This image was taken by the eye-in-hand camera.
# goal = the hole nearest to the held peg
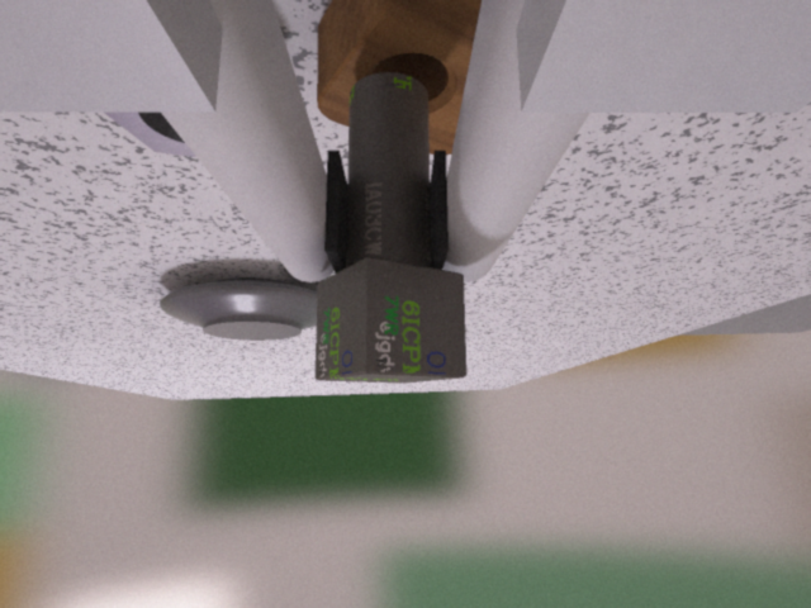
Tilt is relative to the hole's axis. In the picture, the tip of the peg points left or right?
right
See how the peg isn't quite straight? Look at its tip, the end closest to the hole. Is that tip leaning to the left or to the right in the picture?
Right
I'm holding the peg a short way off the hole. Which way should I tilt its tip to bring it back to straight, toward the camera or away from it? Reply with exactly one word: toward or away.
away
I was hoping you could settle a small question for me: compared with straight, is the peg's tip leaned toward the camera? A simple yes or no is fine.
Yes
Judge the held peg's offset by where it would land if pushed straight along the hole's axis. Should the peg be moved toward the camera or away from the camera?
away from the camera
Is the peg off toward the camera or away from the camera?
toward the camera
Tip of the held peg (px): [389, 98]
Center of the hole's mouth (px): [409, 88]
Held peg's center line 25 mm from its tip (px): [388, 198]
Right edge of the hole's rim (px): [449, 86]
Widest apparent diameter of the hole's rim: 78 px
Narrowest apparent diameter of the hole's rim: 53 px
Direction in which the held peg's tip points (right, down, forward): [0.00, -0.98, 0.21]
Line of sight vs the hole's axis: 52 degrees
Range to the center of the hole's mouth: 12.9 cm
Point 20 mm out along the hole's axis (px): [413, 162]
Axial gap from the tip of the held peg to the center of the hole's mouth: 4.5 mm
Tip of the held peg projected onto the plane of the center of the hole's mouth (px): [388, 82]
